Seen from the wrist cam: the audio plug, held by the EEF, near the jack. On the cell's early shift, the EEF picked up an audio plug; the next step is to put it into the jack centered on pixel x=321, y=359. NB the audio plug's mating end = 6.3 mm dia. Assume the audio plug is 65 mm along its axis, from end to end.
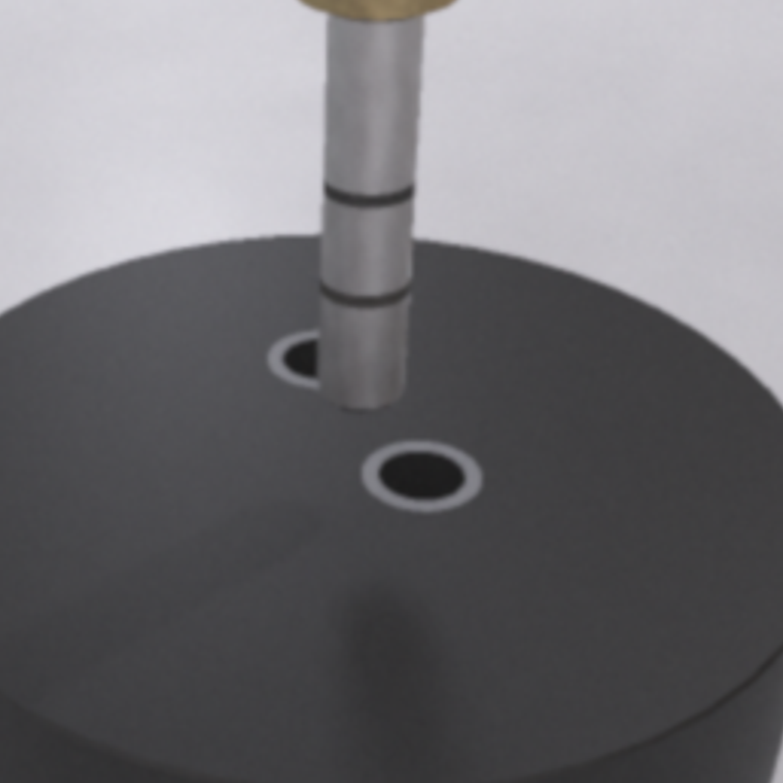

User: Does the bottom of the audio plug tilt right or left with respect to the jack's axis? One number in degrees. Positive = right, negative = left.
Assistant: 0
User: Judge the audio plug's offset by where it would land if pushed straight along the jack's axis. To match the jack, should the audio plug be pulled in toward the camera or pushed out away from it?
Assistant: Pushed out
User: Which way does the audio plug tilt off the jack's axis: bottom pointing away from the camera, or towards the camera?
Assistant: Towards
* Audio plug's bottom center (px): (360, 398)
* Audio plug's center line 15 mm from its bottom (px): (368, 209)
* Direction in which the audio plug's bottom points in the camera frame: [0.02, 0.82, 0.57]
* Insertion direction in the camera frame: [0.02, 0.79, 0.62]
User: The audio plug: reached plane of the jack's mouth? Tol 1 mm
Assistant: No
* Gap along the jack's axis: 7.3 mm
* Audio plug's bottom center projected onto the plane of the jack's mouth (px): (356, 478)
